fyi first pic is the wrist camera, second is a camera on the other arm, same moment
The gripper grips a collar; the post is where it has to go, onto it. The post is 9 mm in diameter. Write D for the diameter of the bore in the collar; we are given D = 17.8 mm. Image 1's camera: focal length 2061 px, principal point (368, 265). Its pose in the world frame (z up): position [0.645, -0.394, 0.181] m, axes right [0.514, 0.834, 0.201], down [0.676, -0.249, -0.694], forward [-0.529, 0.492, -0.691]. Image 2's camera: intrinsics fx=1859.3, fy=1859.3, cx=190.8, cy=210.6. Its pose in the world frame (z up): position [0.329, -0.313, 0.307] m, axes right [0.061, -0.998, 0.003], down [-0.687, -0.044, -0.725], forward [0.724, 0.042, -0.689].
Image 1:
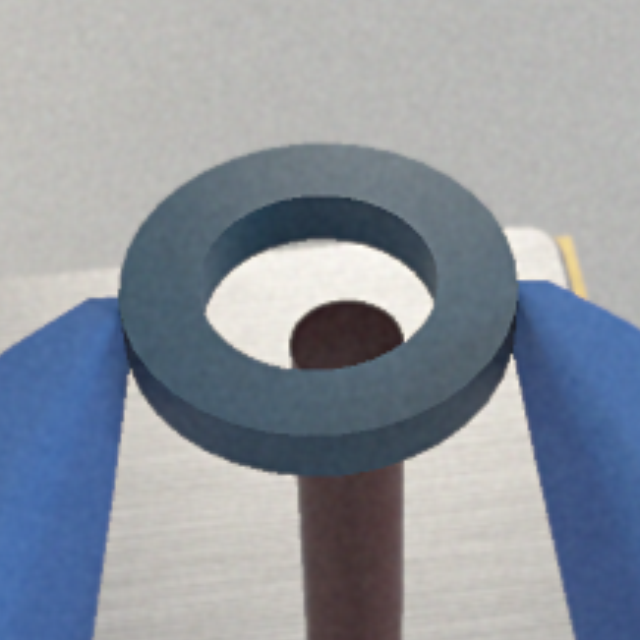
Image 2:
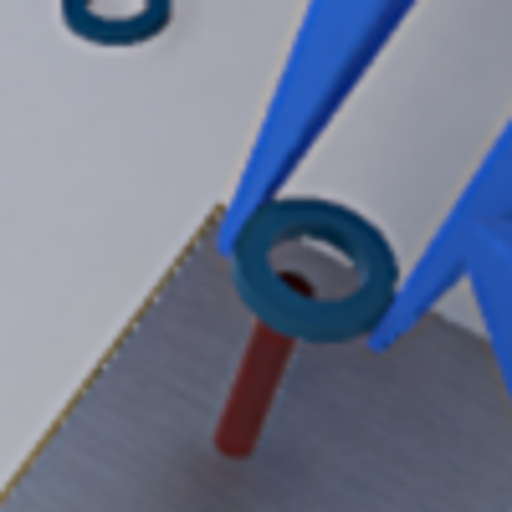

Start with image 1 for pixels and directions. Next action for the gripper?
It's lined up and straight, so push it straight on.
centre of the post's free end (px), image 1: (346, 341)
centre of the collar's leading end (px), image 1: (320, 324)
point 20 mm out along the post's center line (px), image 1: (342, 155)
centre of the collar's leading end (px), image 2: (310, 277)
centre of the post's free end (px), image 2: (291, 291)
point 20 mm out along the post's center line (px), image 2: (317, 220)
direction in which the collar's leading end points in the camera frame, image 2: [-0.19, 0.64, 0.74]
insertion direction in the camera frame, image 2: [-0.19, 0.64, 0.74]
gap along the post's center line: 4.1 mm
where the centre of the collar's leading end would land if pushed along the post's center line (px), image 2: (305, 291)
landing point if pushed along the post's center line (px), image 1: (321, 359)
